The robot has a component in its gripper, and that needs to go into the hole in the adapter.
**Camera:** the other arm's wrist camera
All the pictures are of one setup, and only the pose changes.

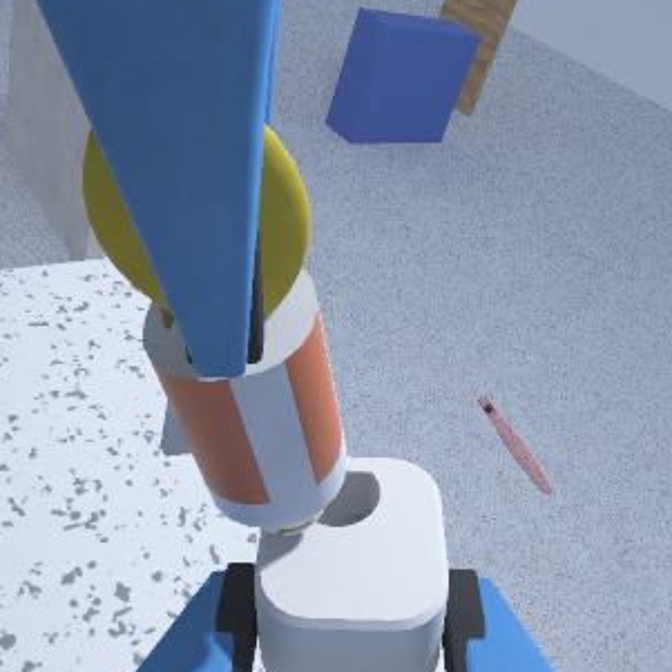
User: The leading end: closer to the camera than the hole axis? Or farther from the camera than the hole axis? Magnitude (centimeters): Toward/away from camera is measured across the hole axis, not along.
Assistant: Closer, 0.45 cm
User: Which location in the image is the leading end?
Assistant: (289, 500)
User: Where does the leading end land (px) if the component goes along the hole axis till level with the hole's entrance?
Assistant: (289, 514)
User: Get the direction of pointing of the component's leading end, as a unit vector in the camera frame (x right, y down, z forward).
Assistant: [0.10, 0.73, 0.67]

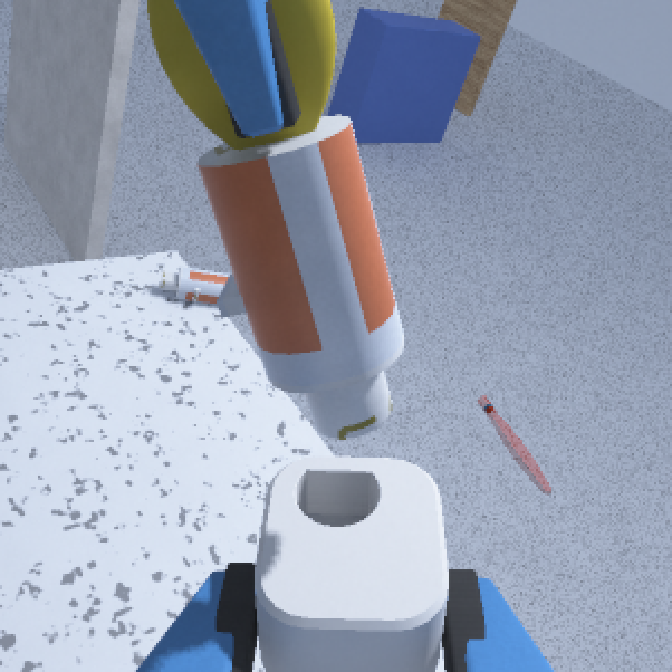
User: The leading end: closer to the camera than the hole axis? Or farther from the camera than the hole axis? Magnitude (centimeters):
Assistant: Closer, 0.14 cm
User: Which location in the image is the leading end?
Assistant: (353, 415)
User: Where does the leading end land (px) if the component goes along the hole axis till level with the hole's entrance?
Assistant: (351, 498)
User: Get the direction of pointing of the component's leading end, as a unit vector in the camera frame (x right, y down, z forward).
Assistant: [0.24, 0.91, 0.35]

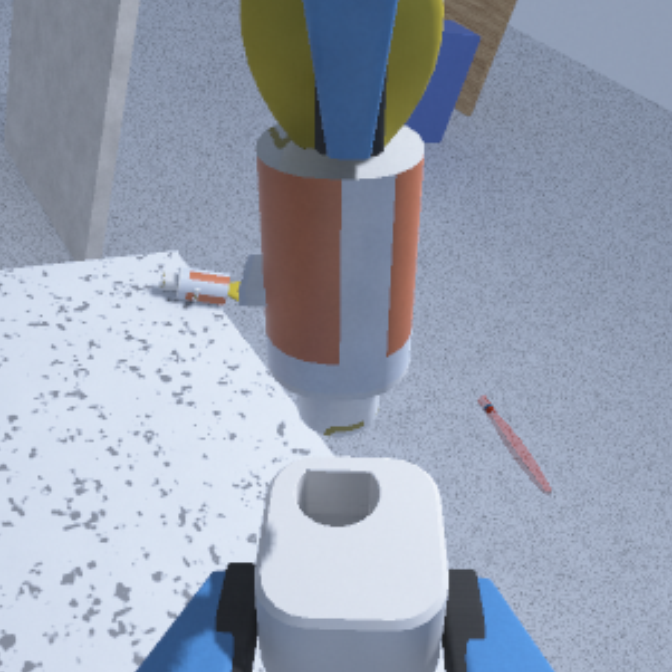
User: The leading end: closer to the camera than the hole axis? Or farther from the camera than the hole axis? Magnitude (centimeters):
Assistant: 0.00 cm
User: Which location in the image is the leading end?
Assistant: (338, 409)
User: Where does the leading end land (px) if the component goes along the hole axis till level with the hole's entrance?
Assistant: (337, 491)
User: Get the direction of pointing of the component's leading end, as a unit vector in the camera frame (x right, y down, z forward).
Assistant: [-0.02, 0.86, 0.52]

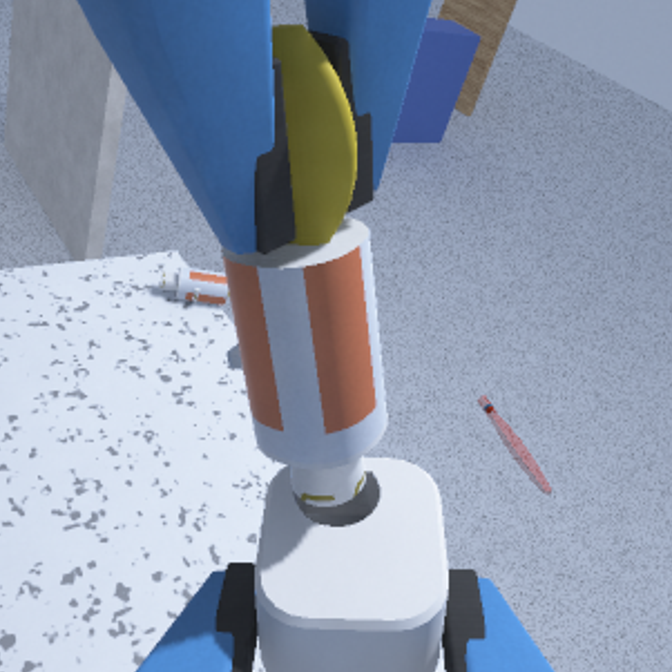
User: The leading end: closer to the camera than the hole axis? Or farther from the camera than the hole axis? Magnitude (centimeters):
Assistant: Farther, 0.08 cm
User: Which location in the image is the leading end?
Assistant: (329, 482)
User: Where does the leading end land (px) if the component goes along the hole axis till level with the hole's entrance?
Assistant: (329, 487)
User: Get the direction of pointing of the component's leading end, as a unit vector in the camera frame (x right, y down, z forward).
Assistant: [0.10, 0.92, 0.38]

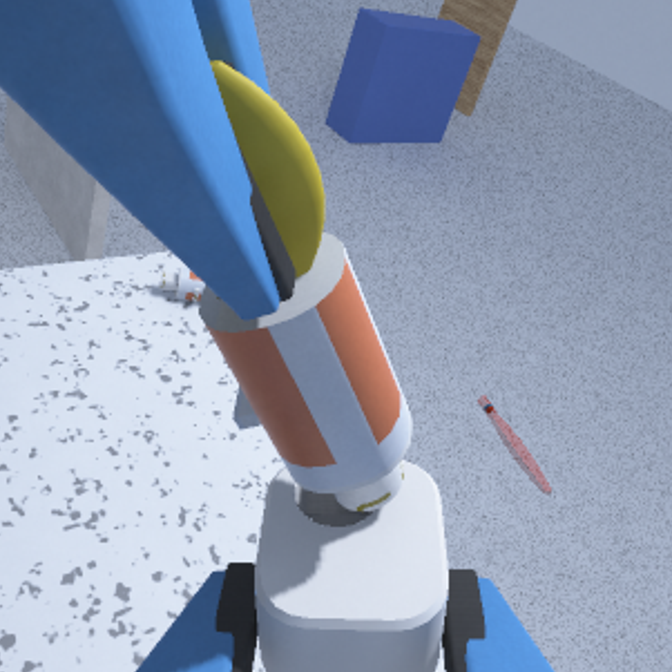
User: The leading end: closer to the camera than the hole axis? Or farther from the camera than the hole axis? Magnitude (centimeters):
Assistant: Farther, 0.03 cm
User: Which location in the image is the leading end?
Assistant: (369, 480)
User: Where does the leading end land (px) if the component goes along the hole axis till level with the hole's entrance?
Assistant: (368, 490)
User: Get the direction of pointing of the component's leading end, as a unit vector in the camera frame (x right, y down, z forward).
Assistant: [0.31, 0.78, 0.54]

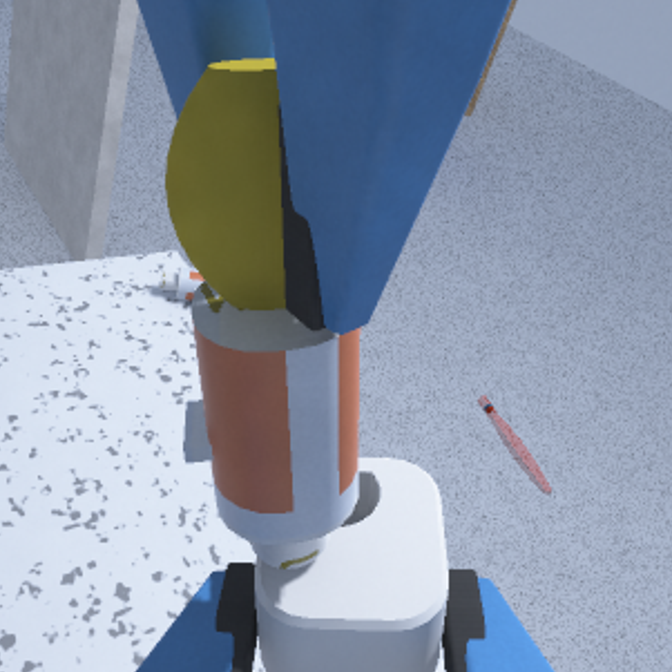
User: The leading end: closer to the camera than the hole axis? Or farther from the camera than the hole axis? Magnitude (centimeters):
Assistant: Closer, 0.96 cm
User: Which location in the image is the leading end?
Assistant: (289, 535)
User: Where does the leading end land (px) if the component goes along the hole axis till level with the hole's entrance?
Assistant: (290, 542)
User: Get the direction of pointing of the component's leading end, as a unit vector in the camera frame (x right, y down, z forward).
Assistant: [-0.01, 0.86, 0.51]

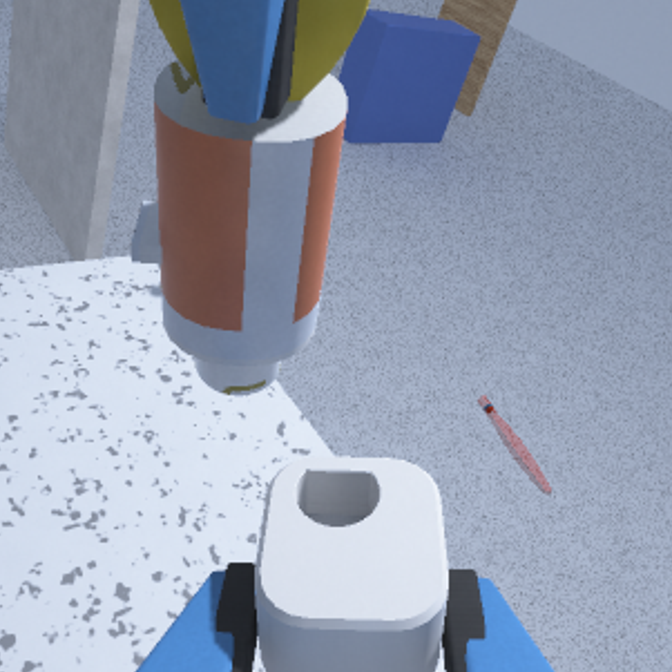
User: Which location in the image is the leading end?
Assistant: (238, 364)
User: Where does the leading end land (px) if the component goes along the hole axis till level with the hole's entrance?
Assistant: (249, 496)
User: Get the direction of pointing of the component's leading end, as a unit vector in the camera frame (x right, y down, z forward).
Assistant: [-0.13, 0.77, 0.63]

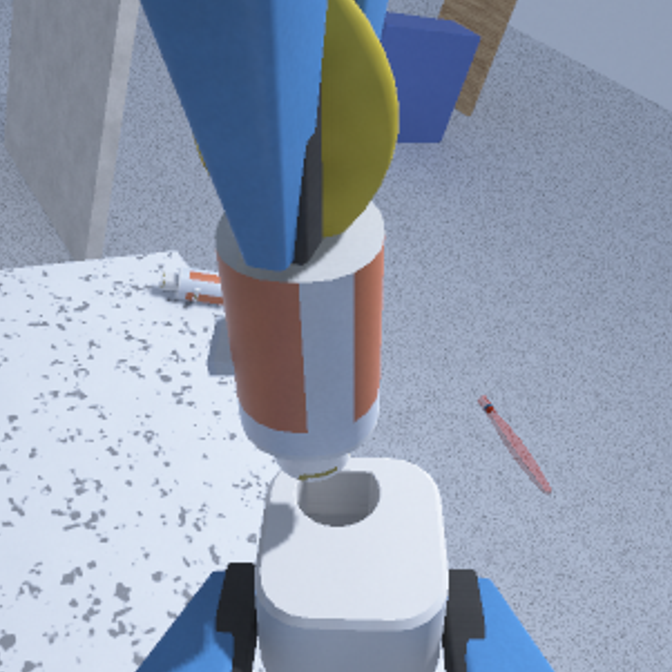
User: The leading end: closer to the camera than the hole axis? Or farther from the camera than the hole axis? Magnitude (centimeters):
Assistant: Closer, 0.02 cm
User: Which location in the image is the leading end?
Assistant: (312, 450)
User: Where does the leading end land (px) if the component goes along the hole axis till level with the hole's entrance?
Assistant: (313, 492)
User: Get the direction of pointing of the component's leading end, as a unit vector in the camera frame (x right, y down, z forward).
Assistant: [0.00, 0.78, 0.62]
